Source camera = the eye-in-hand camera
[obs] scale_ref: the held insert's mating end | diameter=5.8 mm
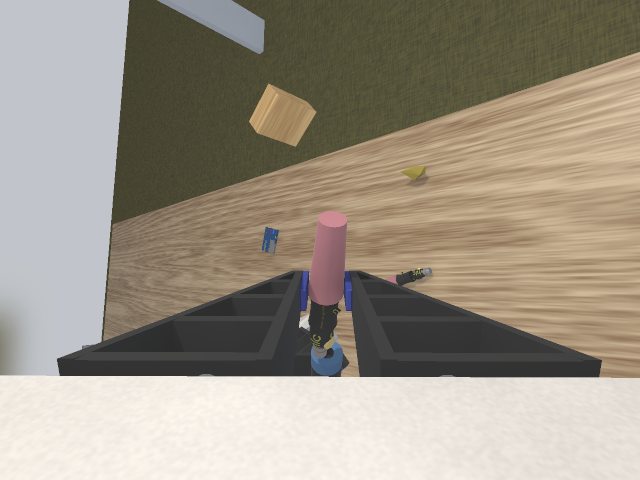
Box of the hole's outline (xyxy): [319, 346, 334, 358]
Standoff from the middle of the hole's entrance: 5.1 mm
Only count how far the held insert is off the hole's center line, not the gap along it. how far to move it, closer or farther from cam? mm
farther, 4.1 mm
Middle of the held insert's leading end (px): x=319, y=352
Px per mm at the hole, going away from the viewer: 1.9
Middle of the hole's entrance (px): x=327, y=352
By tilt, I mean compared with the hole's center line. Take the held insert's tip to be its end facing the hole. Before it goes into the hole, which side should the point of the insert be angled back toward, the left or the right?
It should be angled back toward the right.
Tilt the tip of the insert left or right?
Right
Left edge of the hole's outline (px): x=319, y=352
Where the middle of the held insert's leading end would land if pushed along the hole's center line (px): x=319, y=360
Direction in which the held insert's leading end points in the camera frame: [-0.06, 0.80, 0.60]
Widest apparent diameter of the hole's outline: 14 px
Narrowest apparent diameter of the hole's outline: 12 px
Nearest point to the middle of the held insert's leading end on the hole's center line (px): x=327, y=344
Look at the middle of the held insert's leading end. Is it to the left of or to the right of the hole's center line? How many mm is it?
Left, 3.1 mm
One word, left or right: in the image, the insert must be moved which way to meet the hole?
right
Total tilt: 2 degrees
